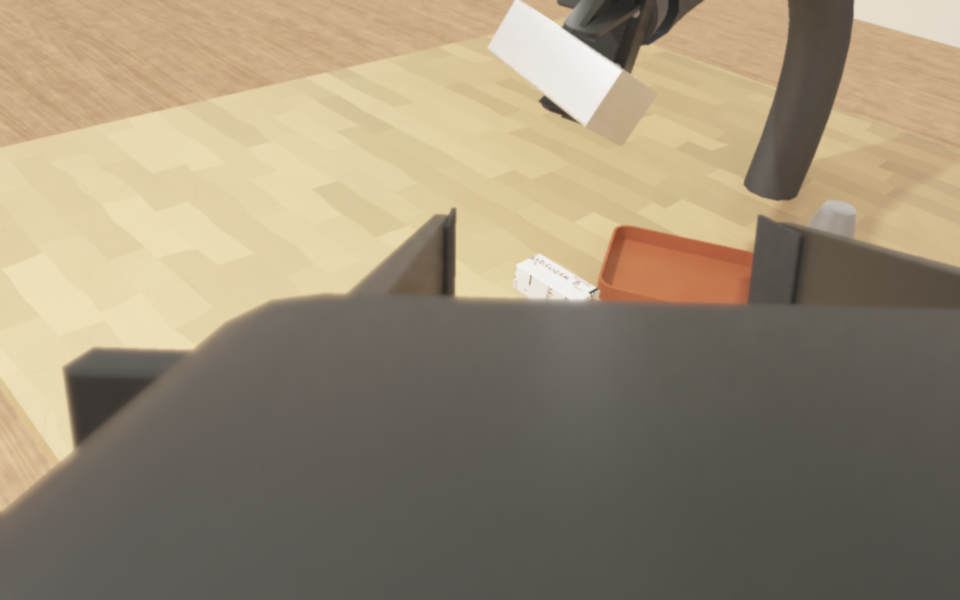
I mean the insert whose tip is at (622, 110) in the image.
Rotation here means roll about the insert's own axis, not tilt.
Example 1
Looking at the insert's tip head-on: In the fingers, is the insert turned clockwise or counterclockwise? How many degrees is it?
Clockwise, 22 deg
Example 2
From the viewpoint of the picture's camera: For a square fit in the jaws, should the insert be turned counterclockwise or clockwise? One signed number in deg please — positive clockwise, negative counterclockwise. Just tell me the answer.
-22
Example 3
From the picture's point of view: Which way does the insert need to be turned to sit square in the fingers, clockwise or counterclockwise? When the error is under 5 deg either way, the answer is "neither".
Counterclockwise
